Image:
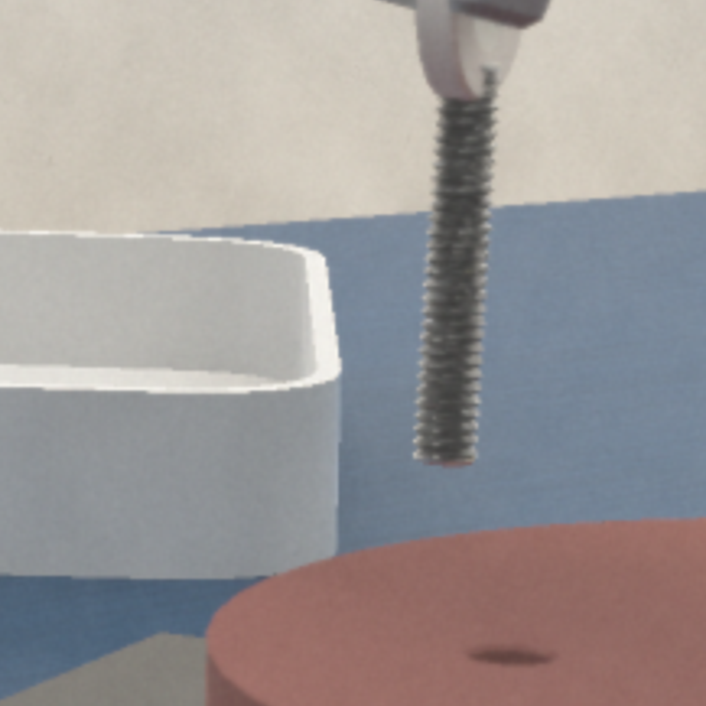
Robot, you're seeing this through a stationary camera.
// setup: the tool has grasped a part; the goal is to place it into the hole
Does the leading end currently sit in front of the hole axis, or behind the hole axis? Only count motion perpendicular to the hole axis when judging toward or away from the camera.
behind

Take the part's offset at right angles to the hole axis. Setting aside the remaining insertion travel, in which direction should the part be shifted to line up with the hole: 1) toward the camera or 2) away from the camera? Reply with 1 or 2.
1

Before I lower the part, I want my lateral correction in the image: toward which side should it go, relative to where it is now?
The right.

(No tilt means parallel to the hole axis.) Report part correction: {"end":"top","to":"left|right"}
{"end":"top","to":"left"}

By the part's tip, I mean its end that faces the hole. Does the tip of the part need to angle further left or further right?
Further right
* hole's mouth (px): x=511, y=654
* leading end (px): x=444, y=460
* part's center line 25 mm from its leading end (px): x=471, y=39
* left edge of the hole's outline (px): x=468, y=652
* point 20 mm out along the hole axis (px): x=525, y=300
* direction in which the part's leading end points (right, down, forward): [-0.07, 0.94, 0.33]

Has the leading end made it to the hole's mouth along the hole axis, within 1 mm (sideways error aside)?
no
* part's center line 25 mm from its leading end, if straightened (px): x=458, y=38
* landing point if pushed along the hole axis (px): x=440, y=582
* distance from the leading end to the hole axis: 20 mm
